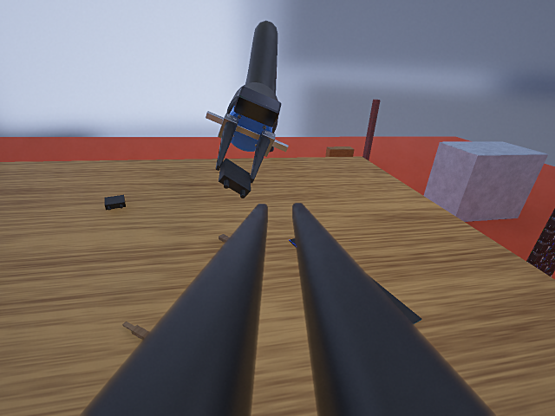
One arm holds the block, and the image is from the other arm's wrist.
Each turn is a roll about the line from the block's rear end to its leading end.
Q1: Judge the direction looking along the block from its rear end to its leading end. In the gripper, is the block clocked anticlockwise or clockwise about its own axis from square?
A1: anticlockwise

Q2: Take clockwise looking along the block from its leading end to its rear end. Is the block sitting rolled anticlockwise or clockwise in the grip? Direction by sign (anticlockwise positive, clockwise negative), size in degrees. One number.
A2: -16
